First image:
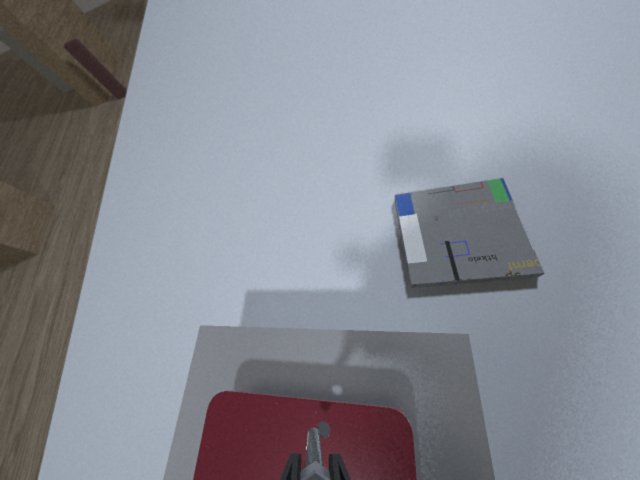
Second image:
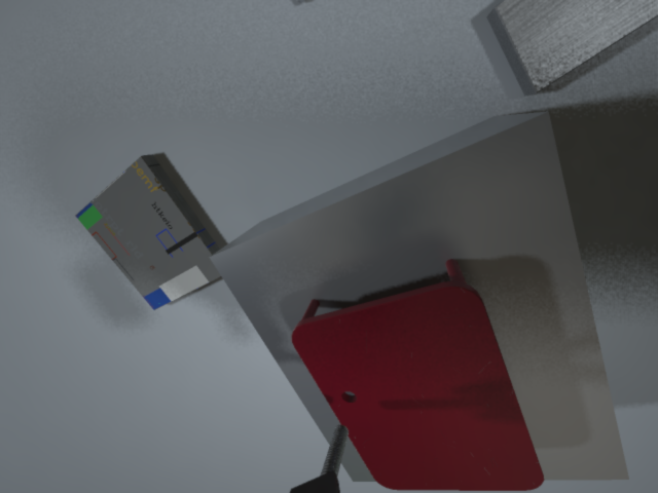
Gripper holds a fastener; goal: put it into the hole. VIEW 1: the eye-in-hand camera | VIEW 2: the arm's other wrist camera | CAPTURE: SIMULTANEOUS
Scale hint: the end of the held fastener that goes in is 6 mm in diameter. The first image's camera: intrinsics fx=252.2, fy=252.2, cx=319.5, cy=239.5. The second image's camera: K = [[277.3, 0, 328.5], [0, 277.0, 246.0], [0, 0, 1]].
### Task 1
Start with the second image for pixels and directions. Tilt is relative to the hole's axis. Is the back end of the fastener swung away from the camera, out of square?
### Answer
No

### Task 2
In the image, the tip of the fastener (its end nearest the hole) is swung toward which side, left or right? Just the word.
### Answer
right

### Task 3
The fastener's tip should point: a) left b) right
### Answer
a

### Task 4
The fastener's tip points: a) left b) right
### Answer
b

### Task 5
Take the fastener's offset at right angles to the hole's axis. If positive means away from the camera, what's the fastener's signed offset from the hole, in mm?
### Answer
+1.6 mm

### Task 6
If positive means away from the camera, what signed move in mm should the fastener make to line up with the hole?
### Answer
-1.6 mm
